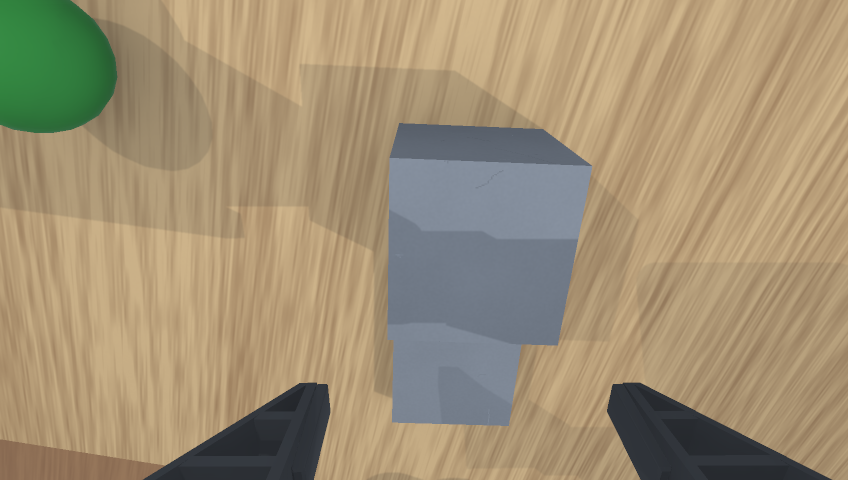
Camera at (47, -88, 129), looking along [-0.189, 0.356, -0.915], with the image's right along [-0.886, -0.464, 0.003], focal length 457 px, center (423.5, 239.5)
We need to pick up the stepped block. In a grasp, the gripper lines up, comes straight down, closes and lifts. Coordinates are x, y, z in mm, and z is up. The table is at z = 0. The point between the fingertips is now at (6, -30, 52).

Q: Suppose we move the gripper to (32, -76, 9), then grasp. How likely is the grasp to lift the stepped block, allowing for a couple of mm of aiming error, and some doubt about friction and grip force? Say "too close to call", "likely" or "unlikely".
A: likely
